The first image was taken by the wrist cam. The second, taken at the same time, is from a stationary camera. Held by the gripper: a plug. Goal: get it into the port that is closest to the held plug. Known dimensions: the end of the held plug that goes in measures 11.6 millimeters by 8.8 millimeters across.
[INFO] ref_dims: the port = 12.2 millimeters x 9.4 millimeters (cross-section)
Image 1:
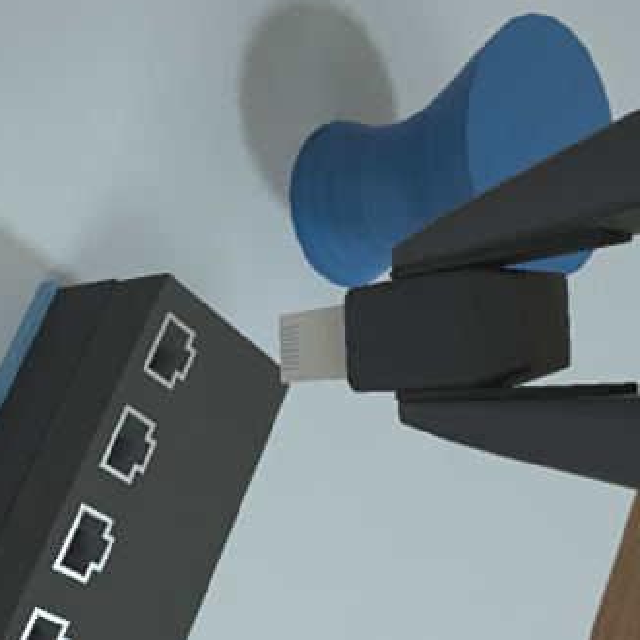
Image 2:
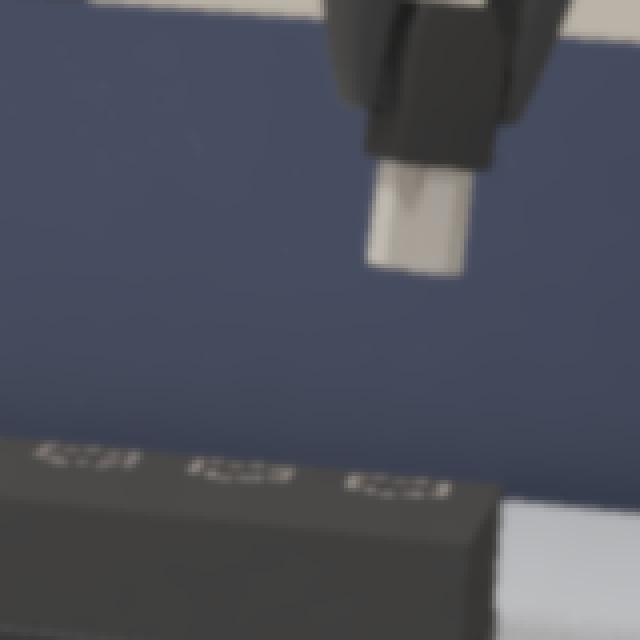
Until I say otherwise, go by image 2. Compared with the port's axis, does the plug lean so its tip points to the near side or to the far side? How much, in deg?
near side, 4°

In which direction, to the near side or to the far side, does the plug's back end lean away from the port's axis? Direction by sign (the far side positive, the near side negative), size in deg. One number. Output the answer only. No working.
4

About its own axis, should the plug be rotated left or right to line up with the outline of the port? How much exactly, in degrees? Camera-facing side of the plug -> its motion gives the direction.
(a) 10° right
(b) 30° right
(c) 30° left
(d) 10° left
c

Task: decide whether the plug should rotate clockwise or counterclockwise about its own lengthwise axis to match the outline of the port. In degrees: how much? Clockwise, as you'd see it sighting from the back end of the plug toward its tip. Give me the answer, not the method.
clockwise, 30°

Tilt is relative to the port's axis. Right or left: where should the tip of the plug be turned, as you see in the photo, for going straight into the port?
right

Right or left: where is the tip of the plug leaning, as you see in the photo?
left

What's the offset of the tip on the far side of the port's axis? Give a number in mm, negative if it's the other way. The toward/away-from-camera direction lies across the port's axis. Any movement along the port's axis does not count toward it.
-0.1

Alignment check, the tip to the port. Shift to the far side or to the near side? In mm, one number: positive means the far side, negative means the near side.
0.1
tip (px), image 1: (292, 349)
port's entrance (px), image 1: (169, 350)
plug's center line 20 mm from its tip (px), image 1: (403, 337)
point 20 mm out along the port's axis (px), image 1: (241, 350)
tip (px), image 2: (413, 269)
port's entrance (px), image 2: (397, 486)
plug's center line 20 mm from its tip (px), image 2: (431, 129)
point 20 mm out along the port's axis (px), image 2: (407, 348)
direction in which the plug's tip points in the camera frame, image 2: [-0.12, 0.99, 0.04]
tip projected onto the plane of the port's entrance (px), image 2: (398, 486)
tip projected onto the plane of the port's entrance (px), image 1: (170, 350)

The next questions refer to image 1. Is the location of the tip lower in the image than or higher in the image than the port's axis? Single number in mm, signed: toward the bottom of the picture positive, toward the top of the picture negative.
0.0
